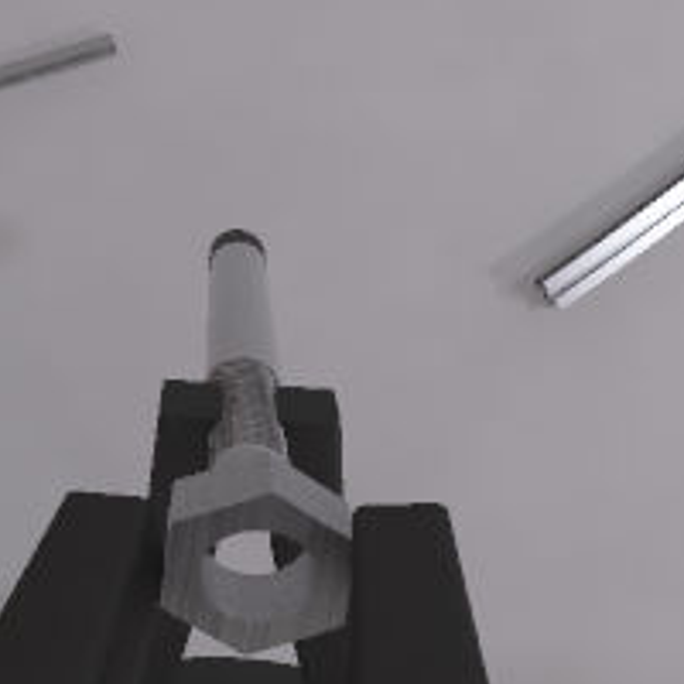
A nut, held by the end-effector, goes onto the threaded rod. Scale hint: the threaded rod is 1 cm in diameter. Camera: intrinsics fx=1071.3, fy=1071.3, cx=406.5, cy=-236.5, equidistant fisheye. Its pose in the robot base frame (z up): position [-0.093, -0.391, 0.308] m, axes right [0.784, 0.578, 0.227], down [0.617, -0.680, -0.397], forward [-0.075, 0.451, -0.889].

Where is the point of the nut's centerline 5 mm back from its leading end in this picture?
(256, 558)
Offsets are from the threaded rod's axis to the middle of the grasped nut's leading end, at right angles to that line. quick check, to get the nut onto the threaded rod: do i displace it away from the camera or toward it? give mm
away from the camera, 9.7 mm
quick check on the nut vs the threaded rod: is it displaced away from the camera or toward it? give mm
toward the camera, 9.7 mm
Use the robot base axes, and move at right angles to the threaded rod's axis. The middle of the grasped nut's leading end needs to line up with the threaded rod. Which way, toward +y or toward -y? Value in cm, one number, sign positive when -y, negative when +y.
0.71
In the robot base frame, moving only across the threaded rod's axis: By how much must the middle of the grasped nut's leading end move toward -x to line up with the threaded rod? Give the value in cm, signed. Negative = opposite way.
-0.62
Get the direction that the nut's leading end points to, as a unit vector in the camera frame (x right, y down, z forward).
[-0.17, 0.18, 0.97]
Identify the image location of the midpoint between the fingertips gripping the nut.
(256, 547)
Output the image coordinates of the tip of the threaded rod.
(250, 479)
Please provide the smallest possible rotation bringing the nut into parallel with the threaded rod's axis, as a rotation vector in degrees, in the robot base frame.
[0, 0, 0]
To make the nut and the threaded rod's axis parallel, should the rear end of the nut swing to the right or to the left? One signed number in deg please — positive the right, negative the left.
0
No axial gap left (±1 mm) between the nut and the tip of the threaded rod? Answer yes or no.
no
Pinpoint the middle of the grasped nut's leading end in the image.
(254, 531)
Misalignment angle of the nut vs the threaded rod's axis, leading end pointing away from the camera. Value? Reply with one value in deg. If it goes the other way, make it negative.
0
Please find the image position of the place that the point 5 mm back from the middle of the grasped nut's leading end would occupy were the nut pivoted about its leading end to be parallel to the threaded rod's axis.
(256, 558)
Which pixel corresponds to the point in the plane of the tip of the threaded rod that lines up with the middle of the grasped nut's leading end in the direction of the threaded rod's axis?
(246, 410)
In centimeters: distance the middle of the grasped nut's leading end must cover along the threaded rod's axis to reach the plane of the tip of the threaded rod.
2.95 cm
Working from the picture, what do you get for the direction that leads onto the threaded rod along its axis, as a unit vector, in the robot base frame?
[-0.09, 0.22, -0.97]
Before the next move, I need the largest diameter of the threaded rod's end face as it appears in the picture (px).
80 px
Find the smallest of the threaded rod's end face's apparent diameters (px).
65 px
